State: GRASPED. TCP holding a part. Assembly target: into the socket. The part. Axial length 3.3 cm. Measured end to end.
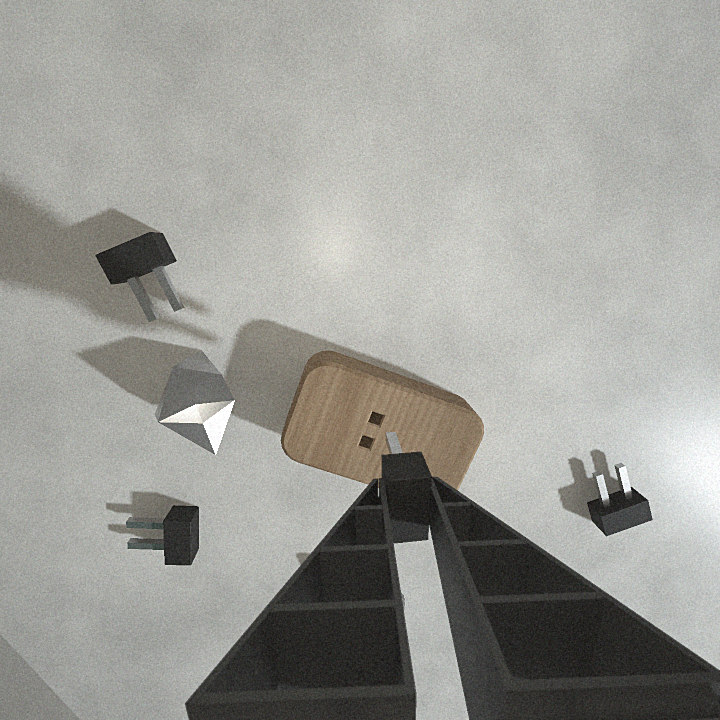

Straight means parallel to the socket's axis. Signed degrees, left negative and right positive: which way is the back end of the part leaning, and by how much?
+2°
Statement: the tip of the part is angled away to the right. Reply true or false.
false
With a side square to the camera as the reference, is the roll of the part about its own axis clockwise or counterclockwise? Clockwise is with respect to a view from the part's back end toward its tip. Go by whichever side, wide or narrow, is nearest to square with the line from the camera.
Clockwise
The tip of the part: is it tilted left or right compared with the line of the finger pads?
Left
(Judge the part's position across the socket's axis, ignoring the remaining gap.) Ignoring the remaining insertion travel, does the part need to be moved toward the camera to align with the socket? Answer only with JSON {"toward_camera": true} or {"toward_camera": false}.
{"toward_camera": false}
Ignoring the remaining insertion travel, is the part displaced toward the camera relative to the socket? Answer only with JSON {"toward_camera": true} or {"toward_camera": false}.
{"toward_camera": true}
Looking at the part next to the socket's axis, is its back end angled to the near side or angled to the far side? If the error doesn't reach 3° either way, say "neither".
Far side
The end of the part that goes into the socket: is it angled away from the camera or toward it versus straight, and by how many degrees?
Toward the camera, 9°
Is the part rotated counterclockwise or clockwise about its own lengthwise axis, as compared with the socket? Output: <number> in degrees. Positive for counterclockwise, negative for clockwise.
23
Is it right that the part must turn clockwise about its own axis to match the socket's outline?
Yes
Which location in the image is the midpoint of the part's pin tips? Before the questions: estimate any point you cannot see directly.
[390, 449]
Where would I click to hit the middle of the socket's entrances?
[370, 431]
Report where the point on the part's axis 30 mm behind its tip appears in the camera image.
[407, 505]
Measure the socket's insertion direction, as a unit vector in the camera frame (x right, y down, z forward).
[-0.05, -0.25, 0.97]
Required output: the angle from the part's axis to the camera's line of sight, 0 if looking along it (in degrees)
36°
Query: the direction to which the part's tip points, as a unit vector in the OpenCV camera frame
[-0.11, -0.39, 0.92]
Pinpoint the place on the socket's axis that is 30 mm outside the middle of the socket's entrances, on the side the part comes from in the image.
[377, 463]
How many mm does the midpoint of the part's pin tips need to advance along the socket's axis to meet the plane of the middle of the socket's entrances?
30.4 mm
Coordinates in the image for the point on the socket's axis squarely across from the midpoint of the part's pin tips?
[377, 464]
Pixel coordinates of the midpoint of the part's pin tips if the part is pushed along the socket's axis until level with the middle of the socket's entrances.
[382, 418]
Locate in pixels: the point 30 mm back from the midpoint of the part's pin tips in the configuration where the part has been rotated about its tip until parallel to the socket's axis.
[402, 494]
